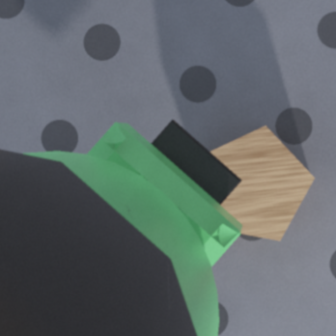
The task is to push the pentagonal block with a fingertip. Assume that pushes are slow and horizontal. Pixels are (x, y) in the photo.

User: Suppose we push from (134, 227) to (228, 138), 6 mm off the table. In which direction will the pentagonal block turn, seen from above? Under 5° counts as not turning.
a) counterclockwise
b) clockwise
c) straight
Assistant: b
